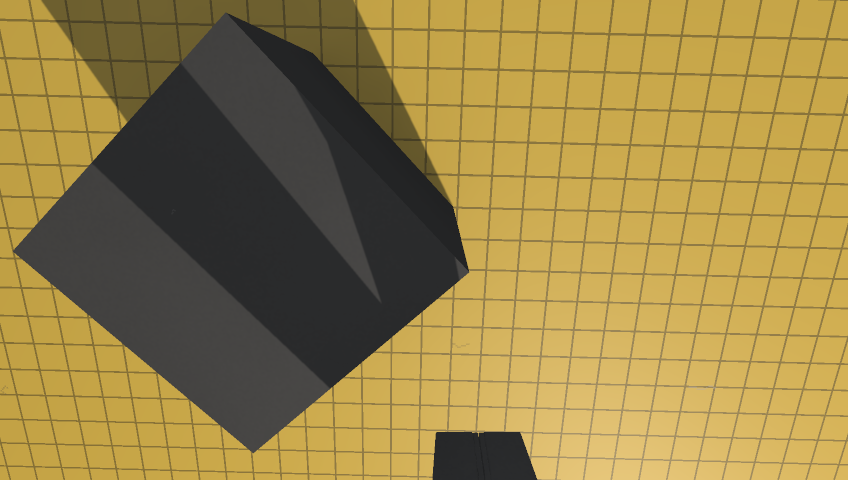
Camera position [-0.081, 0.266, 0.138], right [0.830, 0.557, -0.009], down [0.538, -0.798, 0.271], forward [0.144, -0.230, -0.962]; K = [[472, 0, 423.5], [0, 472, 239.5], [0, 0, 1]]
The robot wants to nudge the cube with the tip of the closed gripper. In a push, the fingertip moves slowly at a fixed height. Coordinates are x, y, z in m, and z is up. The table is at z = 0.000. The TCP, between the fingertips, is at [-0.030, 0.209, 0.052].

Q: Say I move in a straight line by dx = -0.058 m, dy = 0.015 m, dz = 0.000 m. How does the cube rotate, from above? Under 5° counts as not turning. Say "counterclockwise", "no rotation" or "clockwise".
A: no rotation

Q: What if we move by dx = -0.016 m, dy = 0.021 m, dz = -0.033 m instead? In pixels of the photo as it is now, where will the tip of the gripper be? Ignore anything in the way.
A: [463, 293]

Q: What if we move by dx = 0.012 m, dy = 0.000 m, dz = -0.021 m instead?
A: [506, 428]
